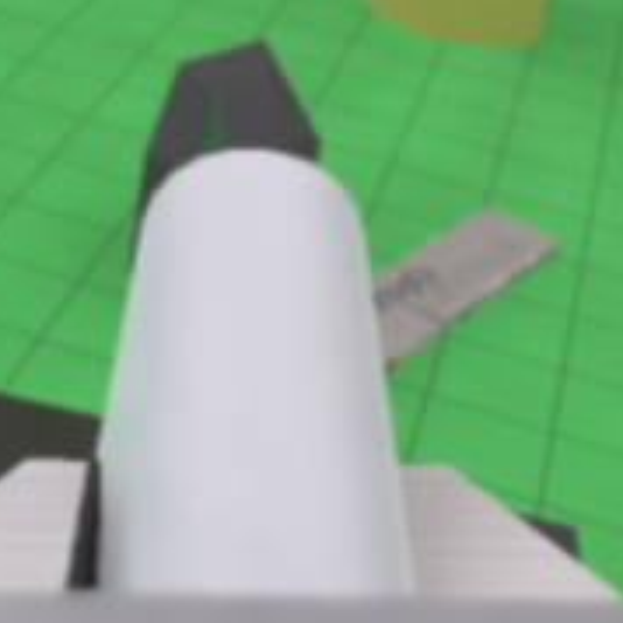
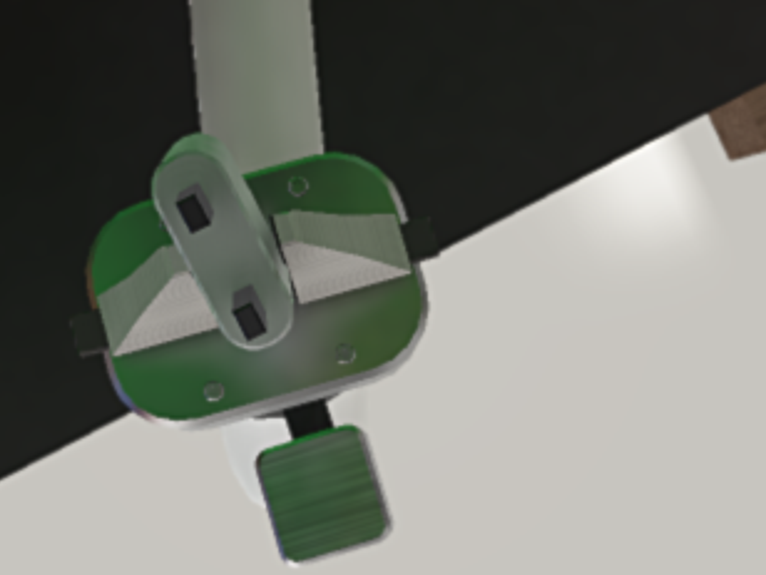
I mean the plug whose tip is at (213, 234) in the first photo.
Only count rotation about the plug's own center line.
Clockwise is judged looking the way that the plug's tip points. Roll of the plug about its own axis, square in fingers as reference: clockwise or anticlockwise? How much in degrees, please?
clockwise, 11.3 degrees

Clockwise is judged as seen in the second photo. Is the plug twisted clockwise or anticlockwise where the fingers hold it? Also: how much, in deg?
anticlockwise, 11.3 degrees

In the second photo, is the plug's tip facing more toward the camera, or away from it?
toward

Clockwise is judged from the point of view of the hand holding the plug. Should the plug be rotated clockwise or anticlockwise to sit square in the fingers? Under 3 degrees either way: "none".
anticlockwise
